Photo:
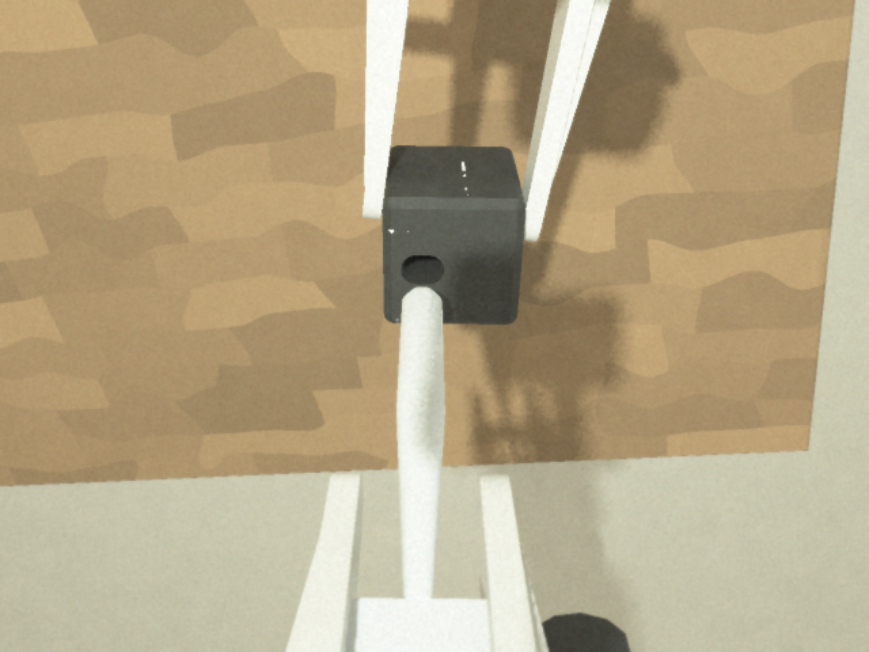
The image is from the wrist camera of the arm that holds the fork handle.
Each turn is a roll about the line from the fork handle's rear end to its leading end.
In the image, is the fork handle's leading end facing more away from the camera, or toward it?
Away
